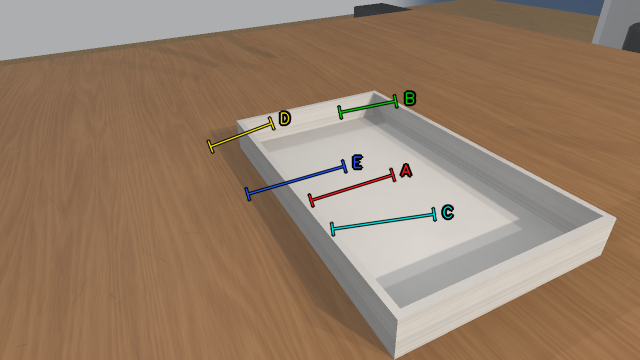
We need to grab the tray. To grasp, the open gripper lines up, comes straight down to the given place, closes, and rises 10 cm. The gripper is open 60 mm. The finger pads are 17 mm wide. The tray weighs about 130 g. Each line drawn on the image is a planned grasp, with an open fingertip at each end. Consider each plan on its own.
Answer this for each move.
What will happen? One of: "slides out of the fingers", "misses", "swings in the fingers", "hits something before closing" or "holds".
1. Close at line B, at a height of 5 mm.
misses
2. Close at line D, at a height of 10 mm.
slides out of the fingers
